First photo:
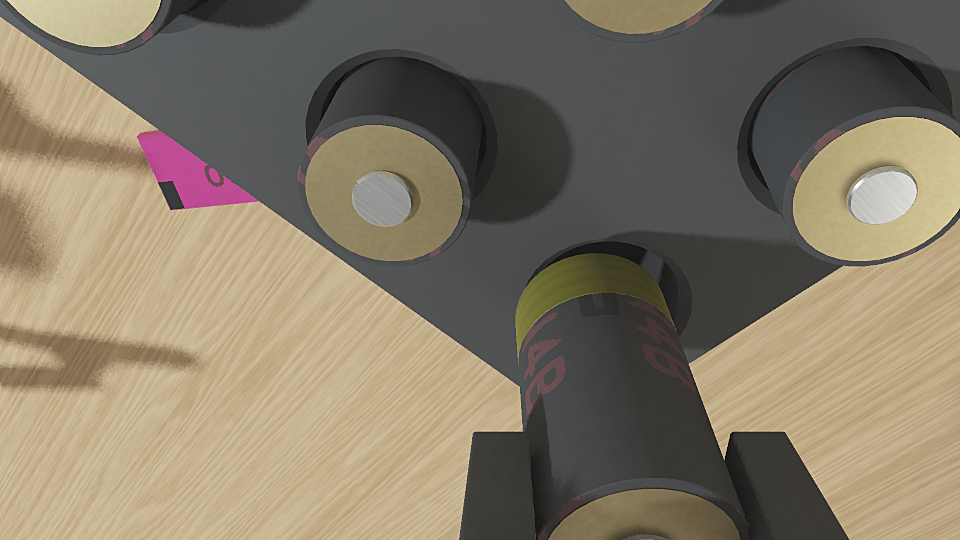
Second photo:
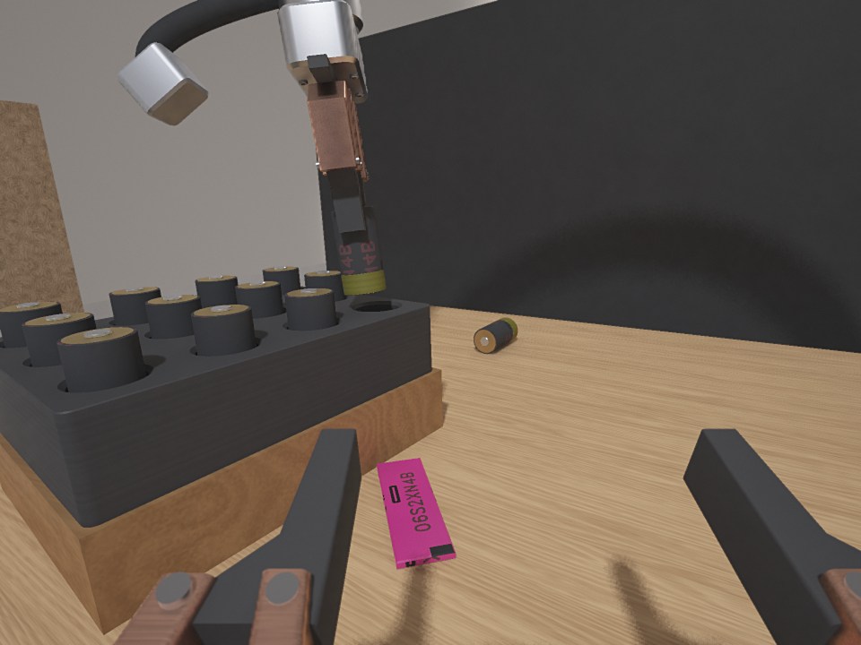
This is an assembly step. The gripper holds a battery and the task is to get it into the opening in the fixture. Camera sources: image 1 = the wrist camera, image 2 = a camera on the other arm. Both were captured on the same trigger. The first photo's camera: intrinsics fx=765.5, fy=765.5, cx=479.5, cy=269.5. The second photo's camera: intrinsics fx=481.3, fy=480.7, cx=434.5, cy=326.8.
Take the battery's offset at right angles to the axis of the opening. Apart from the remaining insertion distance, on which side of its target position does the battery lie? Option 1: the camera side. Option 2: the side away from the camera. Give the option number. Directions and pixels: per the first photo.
1

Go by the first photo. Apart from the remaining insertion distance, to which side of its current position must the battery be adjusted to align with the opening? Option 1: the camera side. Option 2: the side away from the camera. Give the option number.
2

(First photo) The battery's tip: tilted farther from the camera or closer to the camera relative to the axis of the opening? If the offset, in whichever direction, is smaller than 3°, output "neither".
farther

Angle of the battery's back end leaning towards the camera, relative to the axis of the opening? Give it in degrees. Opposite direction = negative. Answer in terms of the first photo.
4.5

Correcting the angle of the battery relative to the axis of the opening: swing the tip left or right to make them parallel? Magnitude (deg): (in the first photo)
4.7° right

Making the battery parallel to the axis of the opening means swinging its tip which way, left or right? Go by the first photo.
right
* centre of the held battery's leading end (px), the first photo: (589, 316)
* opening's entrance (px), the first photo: (605, 308)
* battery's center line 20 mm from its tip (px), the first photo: (605, 391)
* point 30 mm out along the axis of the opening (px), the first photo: (617, 429)
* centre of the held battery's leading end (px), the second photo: (365, 292)
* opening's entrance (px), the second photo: (376, 306)
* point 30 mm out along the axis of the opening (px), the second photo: (373, 258)
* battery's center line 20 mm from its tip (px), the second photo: (360, 259)
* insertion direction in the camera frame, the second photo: [0.03, 0.97, 0.26]
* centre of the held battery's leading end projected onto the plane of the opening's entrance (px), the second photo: (366, 307)
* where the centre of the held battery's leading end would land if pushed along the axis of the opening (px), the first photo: (587, 281)
